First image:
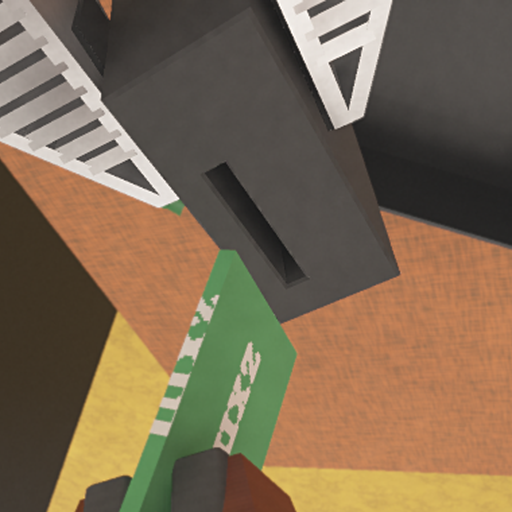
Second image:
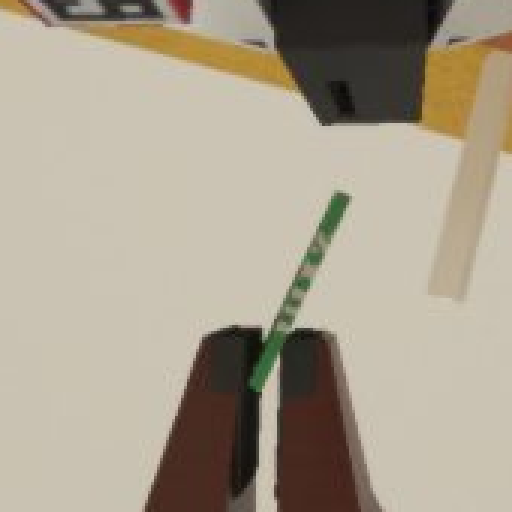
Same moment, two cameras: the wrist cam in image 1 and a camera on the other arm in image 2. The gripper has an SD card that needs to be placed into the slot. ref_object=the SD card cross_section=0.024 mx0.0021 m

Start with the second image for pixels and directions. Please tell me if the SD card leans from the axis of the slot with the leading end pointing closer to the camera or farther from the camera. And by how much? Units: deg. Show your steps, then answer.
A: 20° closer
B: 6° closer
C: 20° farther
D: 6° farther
If it were straight, the SD card would be seen about 83° from end-on
It's seen about 89° from end-on
Its back end leans 89 - 83 = 6° farther from the camera, so its leading end points closer to the camera
Answer: B

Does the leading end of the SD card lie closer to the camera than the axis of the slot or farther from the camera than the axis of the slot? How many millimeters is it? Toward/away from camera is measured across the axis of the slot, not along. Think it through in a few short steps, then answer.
The second image: leading end at [342, 193], slot at [343, 101]
The first image: leading end at [262, 305], slot at [259, 230]
Let g be the gap along the axis, d the offset away from the second image's camera, and s the offset to the right in the second image
s ≈ -0.2 mm
In the second image it looks 15.5 mm out along the axis: 0.97 g + 0.25 d = 15.5
In the first image it looks 9.3 mm out along the axis: 0.66 g + 0.72 d - 0.21 s = 9.3
Solving: g = 16.6 mm, d = -2.3 mm
Answer: closer, 2.3 mm

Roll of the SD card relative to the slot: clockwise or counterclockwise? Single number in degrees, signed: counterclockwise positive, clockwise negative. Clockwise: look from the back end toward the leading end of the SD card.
-9

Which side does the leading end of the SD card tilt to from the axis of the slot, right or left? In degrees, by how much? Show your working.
Leading end at [342, 193]
30 mm back along its center line: [266, 357]
If it were straight, that would be at [344, 378]
The difference has a component of 79.5 px left
At about 6.11 px/mm, that's 79.5 / 6.11 = 13.0 mm
Its back end leans asin(13.0 / 30) = 26° that way, so its leading end points right
Answer: right, 26°

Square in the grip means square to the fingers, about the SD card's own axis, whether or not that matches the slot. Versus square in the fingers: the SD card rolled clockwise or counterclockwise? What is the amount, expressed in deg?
clockwise, 9°
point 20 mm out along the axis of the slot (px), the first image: [273, 335]
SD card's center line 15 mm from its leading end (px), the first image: [226, 413]
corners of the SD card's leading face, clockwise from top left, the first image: [219, 248], [236, 249], [297, 352], [283, 350]
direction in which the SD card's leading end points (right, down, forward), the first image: [0.34, -0.85, 0.39]
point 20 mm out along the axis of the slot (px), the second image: [344, 214]
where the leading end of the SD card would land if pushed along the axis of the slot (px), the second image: [341, 98]
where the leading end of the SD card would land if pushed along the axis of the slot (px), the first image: [251, 220]

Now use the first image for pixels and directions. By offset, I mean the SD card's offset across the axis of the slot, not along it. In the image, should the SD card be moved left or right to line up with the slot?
Right

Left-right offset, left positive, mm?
0.9 mm
